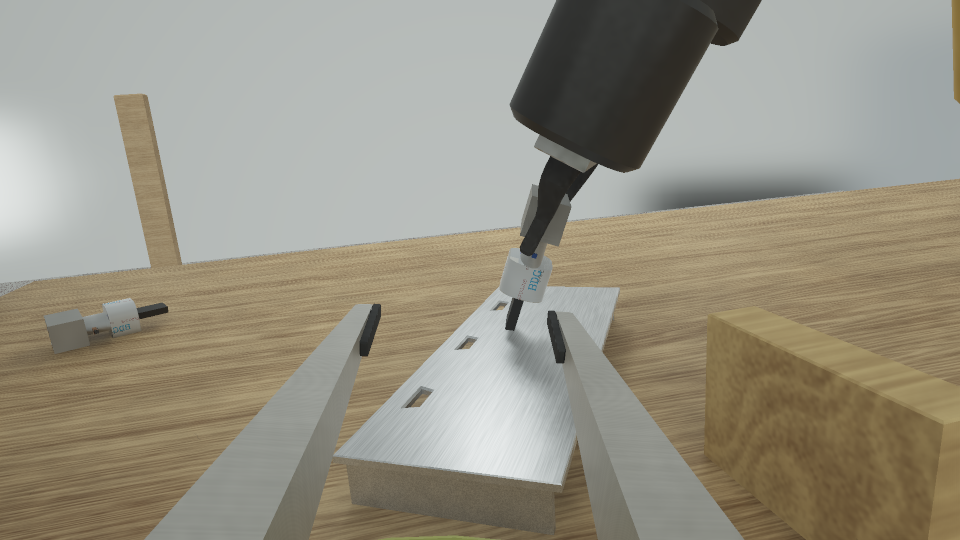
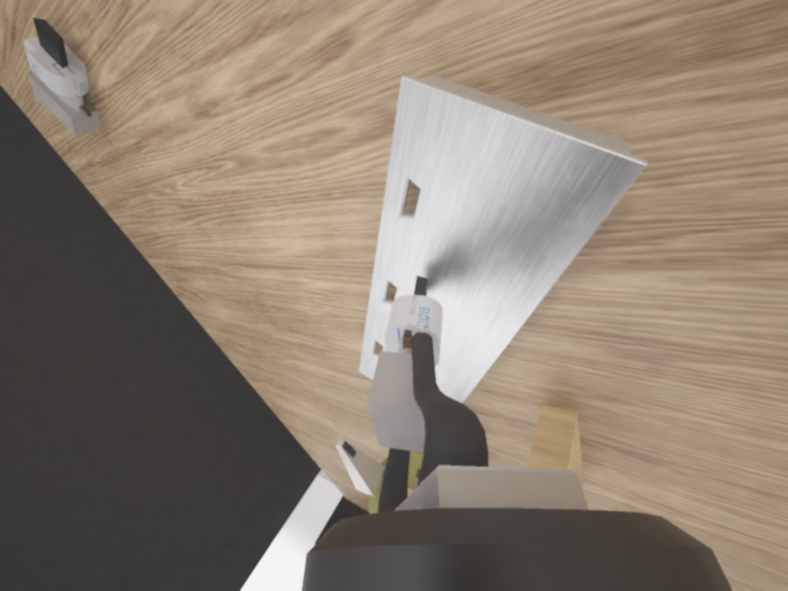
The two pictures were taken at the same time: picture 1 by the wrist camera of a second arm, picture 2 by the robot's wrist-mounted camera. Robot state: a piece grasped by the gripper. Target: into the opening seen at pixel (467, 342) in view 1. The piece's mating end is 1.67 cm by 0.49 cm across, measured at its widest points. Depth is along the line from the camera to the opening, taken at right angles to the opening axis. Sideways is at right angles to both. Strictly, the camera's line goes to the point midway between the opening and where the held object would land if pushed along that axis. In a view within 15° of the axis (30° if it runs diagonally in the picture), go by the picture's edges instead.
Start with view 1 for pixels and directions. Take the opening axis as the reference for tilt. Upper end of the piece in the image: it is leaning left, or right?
right
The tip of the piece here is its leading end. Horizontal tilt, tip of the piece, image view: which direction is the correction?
Right
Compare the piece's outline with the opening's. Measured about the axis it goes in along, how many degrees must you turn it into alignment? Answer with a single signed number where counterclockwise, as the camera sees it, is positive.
-13 degrees
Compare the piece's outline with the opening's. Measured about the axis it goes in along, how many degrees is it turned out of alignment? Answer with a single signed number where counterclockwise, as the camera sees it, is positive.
+13 degrees
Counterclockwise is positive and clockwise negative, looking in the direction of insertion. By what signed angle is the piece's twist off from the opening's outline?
+13°
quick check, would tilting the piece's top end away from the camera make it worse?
no
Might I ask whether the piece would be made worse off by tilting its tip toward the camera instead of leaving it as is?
No
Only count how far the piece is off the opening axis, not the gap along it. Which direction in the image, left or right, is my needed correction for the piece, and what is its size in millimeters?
Left, 22.1 mm
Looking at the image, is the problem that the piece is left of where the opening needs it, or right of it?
It's right of it.
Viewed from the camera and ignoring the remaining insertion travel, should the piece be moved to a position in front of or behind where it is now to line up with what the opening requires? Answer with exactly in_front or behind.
in_front
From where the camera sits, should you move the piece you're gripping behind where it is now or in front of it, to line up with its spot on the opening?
In front
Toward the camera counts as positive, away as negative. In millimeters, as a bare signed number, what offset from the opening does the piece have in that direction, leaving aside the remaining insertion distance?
-13.2
